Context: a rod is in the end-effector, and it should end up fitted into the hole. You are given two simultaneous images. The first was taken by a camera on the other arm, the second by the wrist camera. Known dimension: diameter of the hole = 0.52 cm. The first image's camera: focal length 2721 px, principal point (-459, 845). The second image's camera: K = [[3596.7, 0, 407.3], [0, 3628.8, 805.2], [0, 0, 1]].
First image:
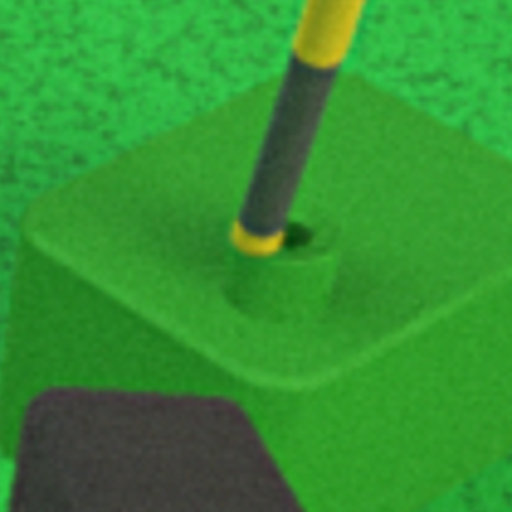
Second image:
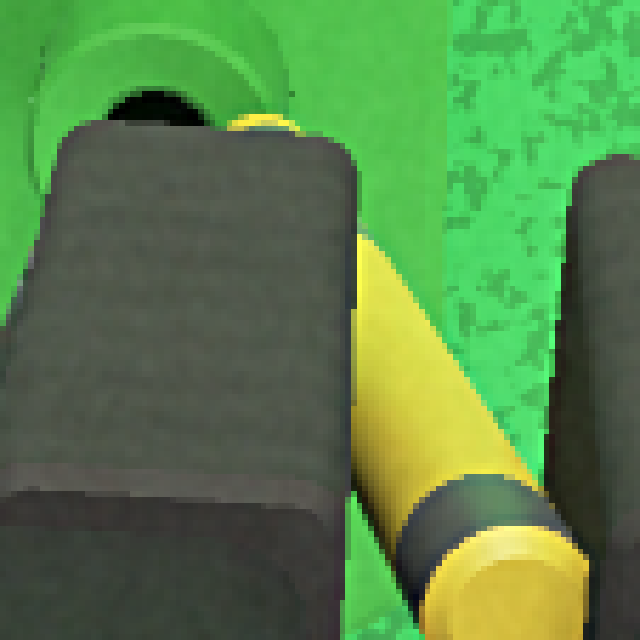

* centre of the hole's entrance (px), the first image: (287, 230)
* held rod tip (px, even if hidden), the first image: (254, 240)
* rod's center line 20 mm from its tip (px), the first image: (301, 101)
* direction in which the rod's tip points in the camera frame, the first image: [0.01, 0.48, 0.88]
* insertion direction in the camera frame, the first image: [0.02, 0.67, 0.74]
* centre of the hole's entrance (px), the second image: (154, 152)
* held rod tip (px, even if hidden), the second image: (260, 167)
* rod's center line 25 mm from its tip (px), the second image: (326, 285)
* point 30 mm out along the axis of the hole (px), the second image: (105, 450)
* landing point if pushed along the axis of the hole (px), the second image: (260, 163)
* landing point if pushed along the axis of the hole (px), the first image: (253, 245)
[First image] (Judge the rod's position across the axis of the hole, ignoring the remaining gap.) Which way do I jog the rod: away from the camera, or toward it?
away
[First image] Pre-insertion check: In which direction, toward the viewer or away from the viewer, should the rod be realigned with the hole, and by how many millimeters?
Away from the viewer, 3.5 mm
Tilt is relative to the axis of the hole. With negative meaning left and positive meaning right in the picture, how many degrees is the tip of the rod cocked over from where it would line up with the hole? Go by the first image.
-5°
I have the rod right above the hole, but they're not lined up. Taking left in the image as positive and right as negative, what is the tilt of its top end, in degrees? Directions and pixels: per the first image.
-5°
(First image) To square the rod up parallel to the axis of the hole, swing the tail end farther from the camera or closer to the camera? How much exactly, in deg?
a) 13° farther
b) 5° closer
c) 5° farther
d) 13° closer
a
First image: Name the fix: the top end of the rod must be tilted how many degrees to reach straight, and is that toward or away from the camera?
13 degrees away from the camera
